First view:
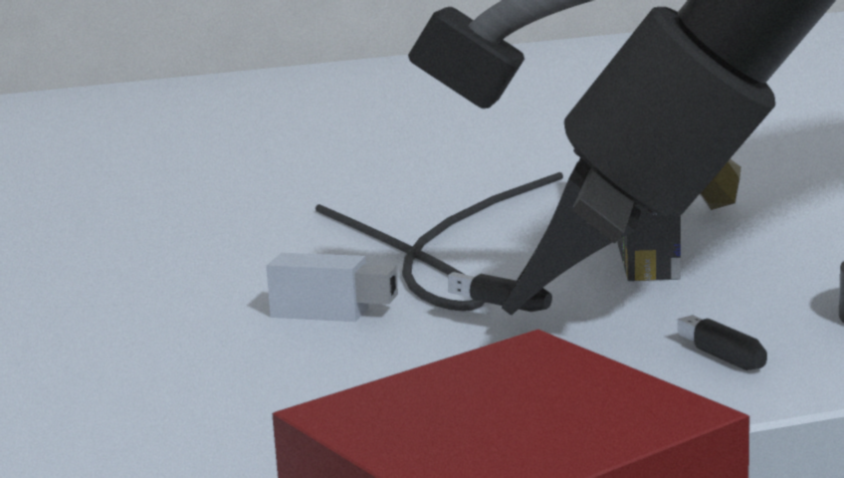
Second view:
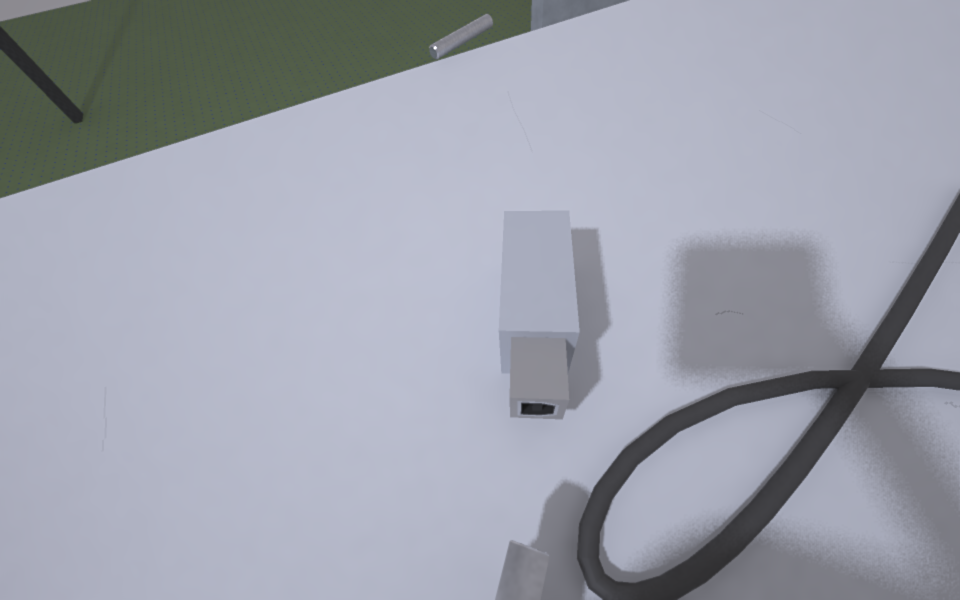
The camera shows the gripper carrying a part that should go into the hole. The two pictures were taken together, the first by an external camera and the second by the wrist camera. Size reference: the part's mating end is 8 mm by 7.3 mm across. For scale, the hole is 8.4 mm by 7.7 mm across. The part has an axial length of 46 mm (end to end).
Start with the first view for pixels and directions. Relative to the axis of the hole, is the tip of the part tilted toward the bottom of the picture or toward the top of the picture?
Up
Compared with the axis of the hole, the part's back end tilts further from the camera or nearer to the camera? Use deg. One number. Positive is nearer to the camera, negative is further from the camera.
12.7
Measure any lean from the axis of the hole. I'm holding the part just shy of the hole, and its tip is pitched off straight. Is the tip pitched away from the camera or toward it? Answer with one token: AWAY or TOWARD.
AWAY
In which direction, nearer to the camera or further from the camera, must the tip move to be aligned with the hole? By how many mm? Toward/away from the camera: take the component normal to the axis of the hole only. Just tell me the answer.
Further, 3.2 mm
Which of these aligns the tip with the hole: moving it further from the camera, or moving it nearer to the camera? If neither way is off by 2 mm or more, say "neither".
Further
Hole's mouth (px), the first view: (393, 284)
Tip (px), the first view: (451, 281)
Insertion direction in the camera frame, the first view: [-0.96, -0.03, 0.28]
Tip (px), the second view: (529, 546)
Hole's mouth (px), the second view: (537, 409)
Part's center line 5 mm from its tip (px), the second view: (522, 577)
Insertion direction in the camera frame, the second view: [0.06, -0.83, 0.55]
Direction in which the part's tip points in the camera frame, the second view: [0.31, -0.83, 0.46]
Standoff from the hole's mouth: 27.3 mm
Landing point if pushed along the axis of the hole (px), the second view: (528, 403)
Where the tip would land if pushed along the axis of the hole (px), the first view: (391, 278)
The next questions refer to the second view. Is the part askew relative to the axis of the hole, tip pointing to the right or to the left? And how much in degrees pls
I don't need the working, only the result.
Right, 14.8°
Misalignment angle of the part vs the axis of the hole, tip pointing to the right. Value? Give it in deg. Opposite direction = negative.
14.8
